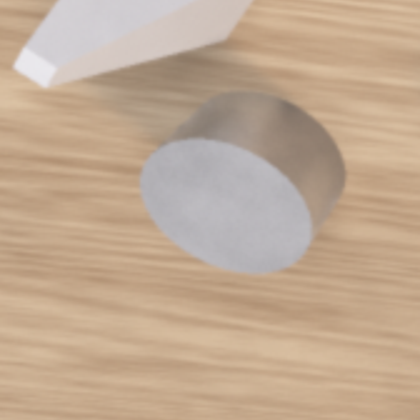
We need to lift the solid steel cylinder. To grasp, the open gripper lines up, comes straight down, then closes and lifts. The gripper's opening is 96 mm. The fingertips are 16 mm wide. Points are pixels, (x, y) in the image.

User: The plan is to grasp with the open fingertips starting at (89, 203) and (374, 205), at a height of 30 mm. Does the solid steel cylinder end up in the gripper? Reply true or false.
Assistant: true
